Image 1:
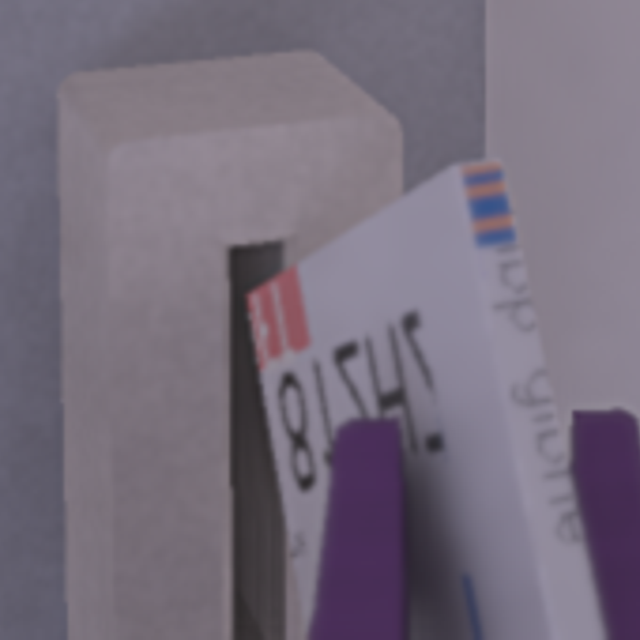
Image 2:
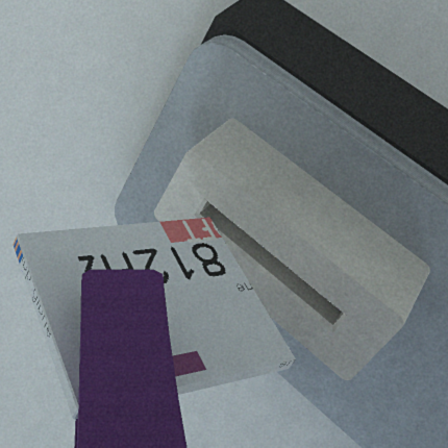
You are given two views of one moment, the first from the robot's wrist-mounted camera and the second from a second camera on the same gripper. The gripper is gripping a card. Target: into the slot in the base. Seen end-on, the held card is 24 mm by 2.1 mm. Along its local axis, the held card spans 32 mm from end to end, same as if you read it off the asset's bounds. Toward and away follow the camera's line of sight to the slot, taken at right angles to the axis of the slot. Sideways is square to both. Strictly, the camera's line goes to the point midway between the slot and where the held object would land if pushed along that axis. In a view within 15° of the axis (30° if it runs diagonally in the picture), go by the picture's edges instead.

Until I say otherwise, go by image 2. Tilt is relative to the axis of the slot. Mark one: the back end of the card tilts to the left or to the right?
left
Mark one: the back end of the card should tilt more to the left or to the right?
right
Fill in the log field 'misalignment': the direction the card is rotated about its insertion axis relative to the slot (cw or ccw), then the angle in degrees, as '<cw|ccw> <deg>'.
ccw 2
